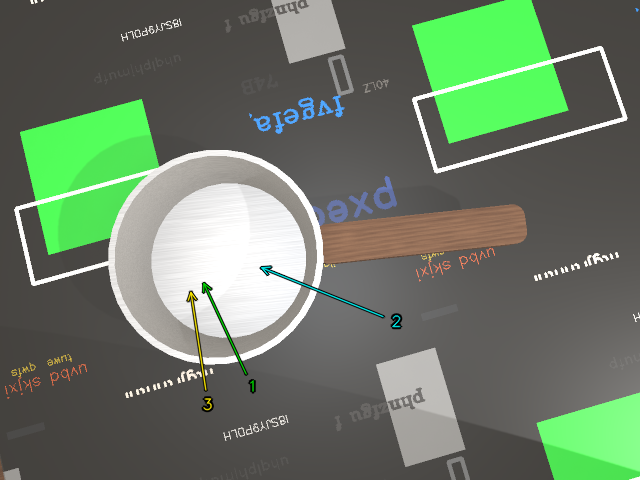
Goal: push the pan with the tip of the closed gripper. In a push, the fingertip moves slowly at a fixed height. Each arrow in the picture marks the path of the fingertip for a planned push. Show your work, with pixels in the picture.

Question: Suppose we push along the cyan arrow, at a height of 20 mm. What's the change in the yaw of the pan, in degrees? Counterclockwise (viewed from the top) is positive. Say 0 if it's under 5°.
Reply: Center of mass: [241, 256]
Path: [383, 316] to [261, 267]
Looking along the push, its line passes 2 mm left of the center of mass.
That leaves almost no lever to turn it.
Answer: 0
